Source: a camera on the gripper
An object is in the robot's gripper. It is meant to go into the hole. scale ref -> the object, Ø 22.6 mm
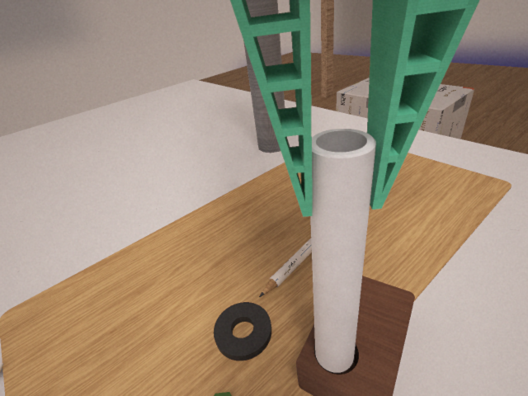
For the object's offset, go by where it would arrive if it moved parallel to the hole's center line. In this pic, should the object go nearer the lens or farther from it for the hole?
Farther
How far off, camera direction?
1.8 mm too close to the camera.
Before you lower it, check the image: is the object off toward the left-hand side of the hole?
Yes
